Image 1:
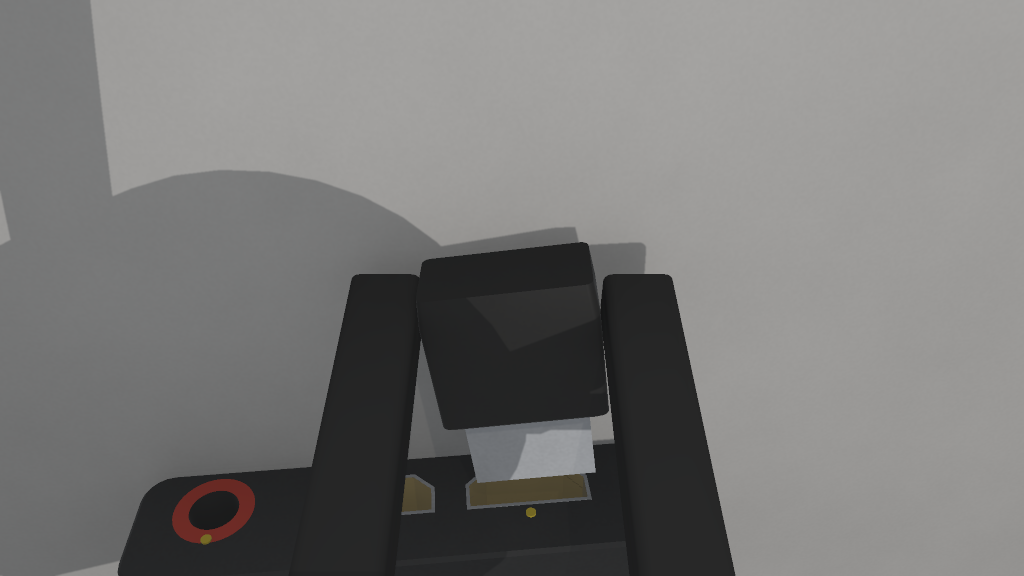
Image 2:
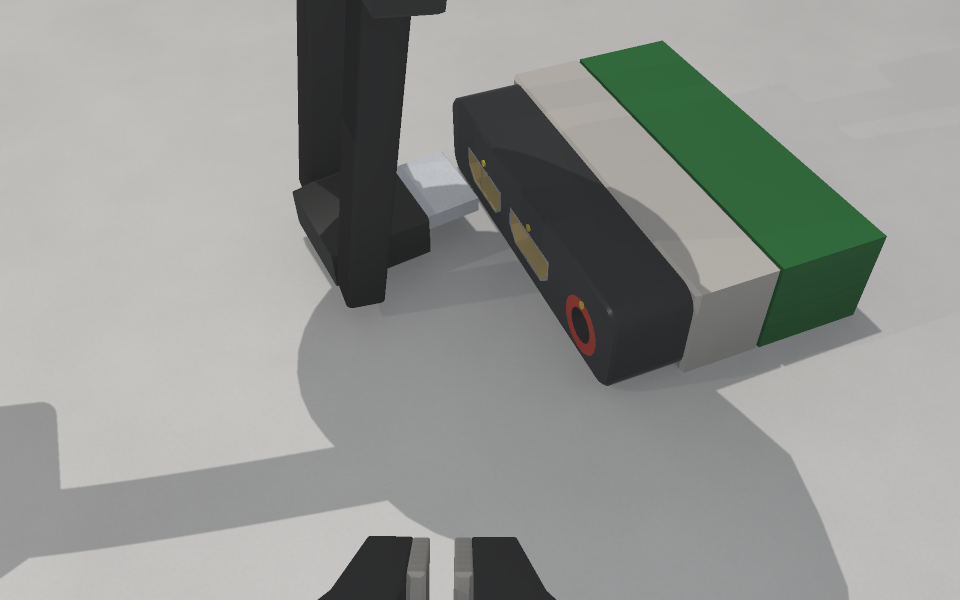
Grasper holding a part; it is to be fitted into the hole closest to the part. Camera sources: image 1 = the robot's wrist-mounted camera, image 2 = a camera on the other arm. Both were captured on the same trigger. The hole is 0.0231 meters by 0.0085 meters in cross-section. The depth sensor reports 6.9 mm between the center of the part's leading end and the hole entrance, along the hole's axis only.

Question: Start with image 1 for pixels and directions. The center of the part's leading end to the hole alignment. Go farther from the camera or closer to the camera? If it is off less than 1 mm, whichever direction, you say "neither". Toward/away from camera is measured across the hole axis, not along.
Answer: neither
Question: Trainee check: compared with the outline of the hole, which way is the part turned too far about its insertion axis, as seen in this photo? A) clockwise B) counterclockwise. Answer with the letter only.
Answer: A
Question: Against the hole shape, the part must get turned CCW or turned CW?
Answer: CCW
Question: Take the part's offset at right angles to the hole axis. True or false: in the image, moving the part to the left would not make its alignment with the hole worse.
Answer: True
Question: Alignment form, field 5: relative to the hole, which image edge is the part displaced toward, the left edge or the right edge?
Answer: Right edge
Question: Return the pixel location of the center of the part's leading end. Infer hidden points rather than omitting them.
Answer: [535, 462]
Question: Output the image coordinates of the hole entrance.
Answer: [527, 484]
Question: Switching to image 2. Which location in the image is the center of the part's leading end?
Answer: [460, 183]
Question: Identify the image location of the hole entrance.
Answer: [484, 183]
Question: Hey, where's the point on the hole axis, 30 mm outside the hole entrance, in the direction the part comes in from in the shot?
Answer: [385, 208]
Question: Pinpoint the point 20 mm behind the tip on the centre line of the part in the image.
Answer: [397, 207]
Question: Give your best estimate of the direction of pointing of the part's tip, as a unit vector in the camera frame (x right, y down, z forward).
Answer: [0.87, -0.37, 0.31]
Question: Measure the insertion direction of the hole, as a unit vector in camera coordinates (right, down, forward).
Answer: [0.93, -0.28, 0.26]
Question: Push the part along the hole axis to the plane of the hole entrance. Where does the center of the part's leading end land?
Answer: [482, 178]
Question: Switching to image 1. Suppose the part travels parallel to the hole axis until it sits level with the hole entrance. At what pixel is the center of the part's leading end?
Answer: [535, 486]
